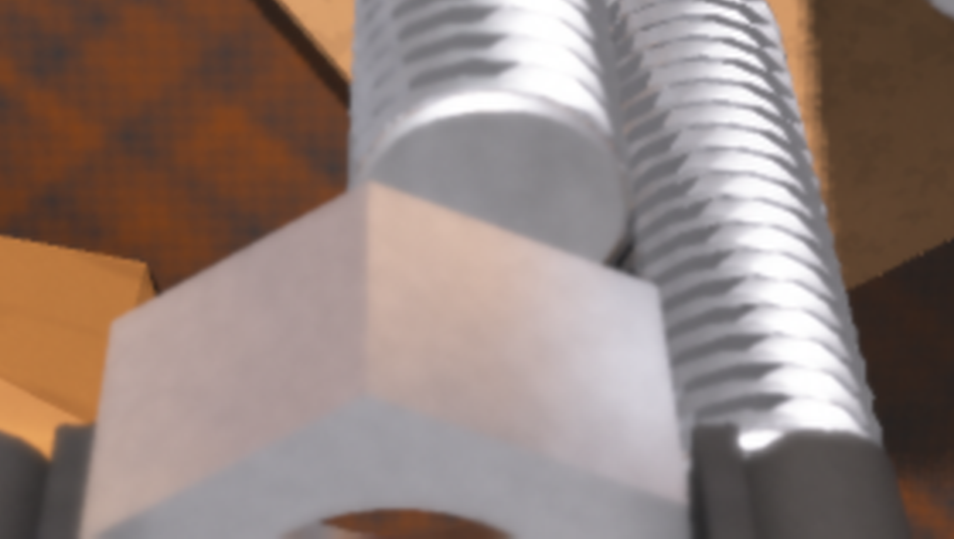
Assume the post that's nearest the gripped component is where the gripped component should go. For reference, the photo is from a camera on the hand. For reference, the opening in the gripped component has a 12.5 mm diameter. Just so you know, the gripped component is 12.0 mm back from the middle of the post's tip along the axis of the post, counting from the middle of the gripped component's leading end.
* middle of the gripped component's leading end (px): [396, 413]
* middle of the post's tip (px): [491, 212]
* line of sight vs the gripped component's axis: 45.1°
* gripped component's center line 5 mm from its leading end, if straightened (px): [396, 520]
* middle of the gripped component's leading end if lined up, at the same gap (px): [502, 430]
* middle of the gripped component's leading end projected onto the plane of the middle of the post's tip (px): [396, 197]
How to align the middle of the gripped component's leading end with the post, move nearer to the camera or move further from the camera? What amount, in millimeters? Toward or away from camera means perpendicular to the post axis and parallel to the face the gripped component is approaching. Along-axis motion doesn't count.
1 mm further
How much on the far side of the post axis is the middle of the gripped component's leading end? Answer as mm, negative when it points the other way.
-1
